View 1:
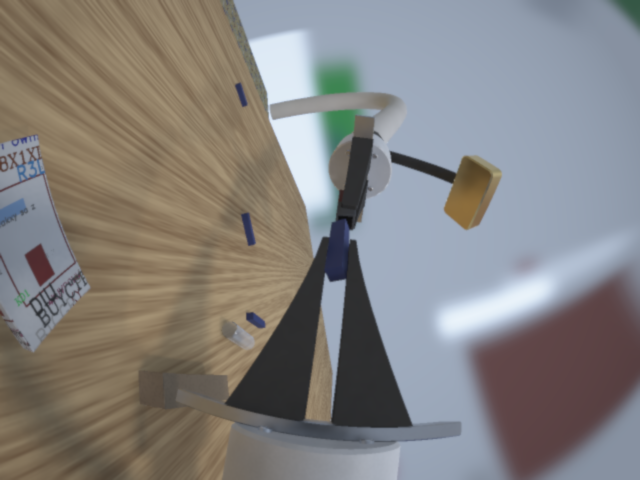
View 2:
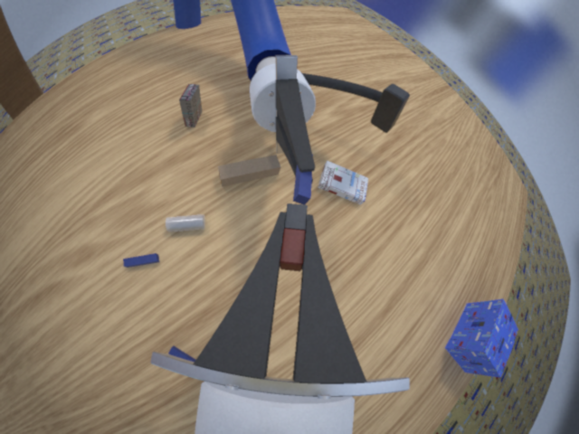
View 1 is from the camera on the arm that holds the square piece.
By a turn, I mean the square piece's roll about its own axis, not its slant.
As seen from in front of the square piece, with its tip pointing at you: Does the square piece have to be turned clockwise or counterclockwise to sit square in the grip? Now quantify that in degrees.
22° counterclockwise
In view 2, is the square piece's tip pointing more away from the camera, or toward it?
Toward
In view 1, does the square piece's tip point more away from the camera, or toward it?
Away
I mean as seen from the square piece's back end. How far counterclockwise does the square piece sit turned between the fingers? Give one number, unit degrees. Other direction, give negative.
22
